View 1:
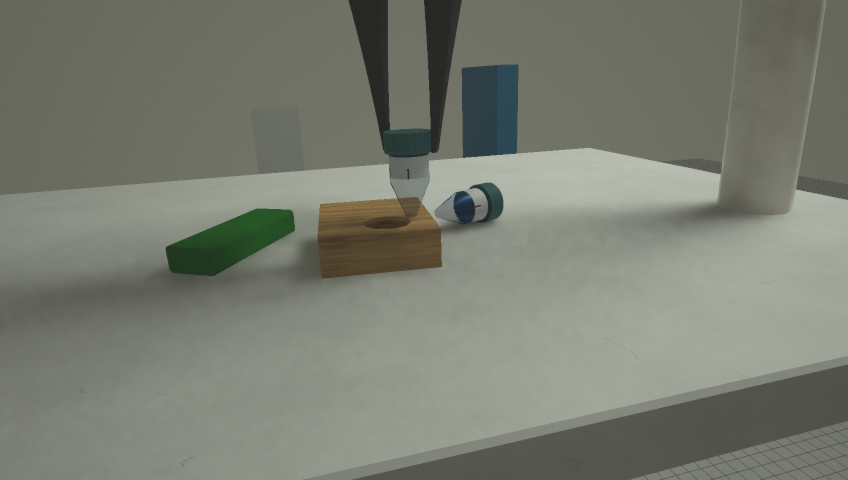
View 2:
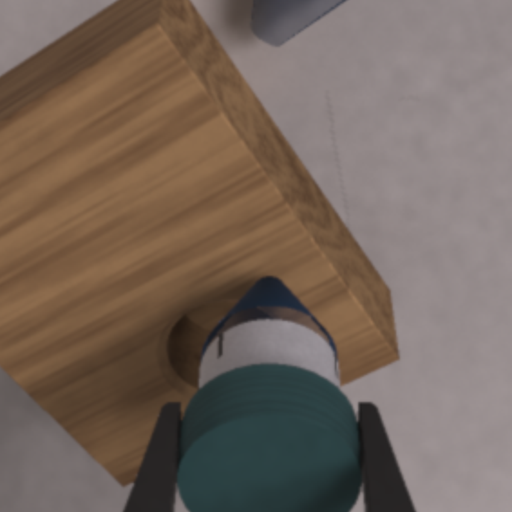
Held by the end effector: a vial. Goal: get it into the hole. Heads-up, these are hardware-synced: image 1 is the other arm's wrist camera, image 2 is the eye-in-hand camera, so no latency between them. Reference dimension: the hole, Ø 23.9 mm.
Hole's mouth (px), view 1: (387, 222)
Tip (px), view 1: (411, 216)
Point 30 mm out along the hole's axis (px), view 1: (384, 171)
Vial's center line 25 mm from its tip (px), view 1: (409, 175)
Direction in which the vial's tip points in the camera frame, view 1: [0.04, 0.95, 0.30]
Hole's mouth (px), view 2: (227, 356)
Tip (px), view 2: (269, 288)
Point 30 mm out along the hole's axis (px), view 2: (222, 464)
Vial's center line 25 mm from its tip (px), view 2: (269, 375)
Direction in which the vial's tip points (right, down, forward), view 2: [0.00, -0.65, 0.76]
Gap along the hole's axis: 0.1 mm
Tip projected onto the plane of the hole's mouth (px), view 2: (269, 288)
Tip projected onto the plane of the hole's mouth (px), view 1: (411, 216)
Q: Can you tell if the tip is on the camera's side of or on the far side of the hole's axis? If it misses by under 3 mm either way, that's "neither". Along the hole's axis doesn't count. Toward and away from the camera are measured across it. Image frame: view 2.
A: Camera's side
